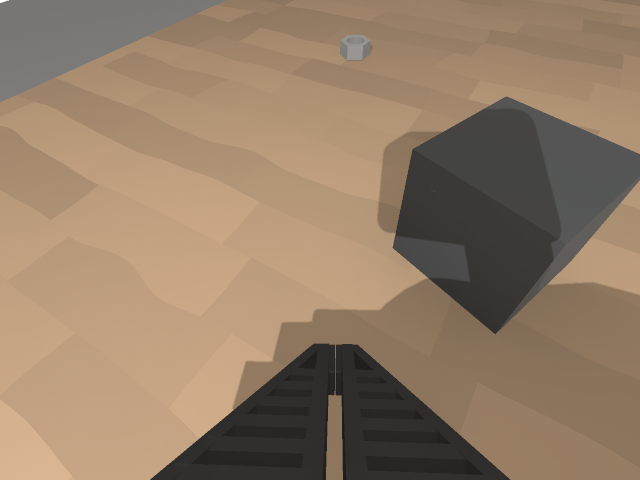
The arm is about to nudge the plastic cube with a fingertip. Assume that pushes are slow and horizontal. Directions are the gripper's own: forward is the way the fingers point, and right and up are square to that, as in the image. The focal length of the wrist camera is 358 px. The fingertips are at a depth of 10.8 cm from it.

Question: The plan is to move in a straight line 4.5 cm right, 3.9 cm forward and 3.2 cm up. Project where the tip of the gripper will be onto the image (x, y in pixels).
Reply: (453, 229)

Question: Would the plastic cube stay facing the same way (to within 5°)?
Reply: No.
